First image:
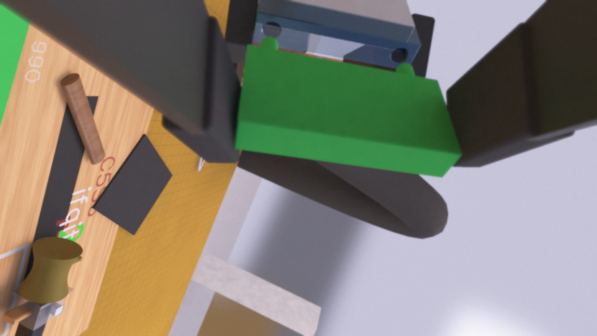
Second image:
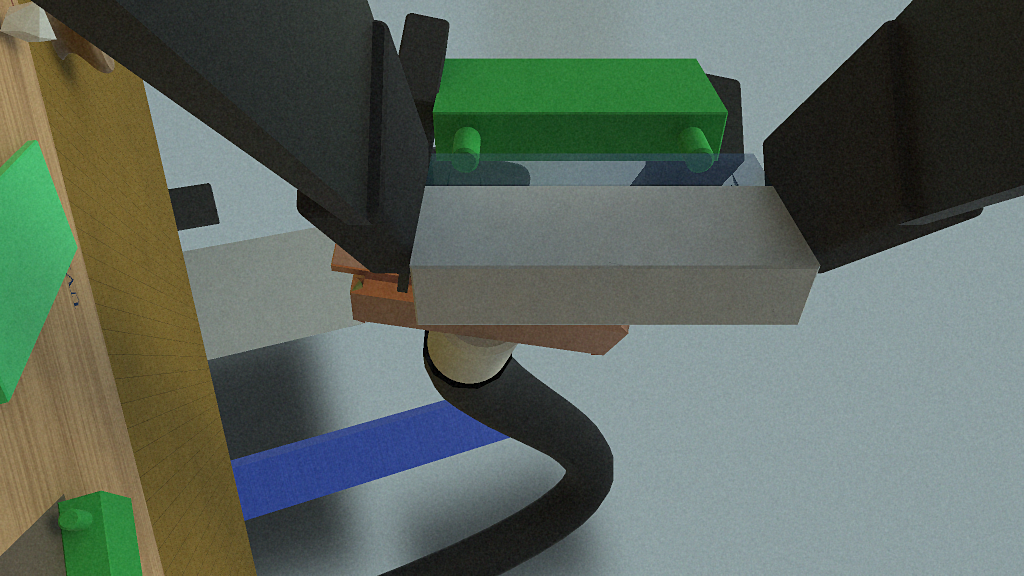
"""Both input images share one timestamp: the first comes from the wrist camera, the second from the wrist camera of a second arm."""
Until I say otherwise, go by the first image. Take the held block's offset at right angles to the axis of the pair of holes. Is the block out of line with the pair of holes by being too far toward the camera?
Yes
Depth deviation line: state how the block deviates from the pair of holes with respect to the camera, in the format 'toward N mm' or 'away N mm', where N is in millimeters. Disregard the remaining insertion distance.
toward 1 mm
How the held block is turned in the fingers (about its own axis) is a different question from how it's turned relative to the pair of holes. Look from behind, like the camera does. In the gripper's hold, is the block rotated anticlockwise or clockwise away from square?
It's rotated clockwise by 11.6 degrees.
